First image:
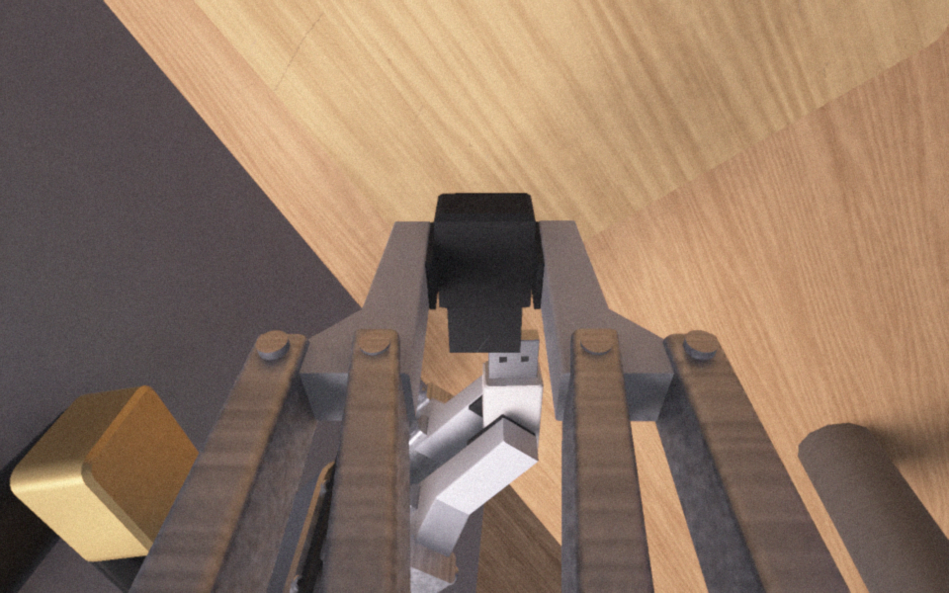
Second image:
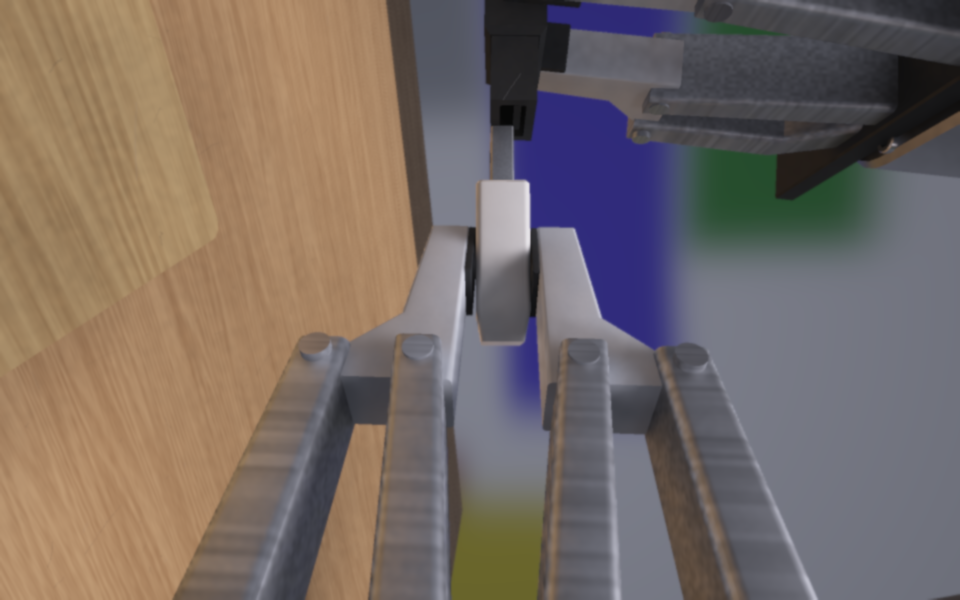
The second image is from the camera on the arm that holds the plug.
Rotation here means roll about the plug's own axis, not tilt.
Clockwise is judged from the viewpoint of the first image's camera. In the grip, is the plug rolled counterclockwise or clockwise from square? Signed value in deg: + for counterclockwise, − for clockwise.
2

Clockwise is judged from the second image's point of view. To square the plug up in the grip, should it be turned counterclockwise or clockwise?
counterclockwise
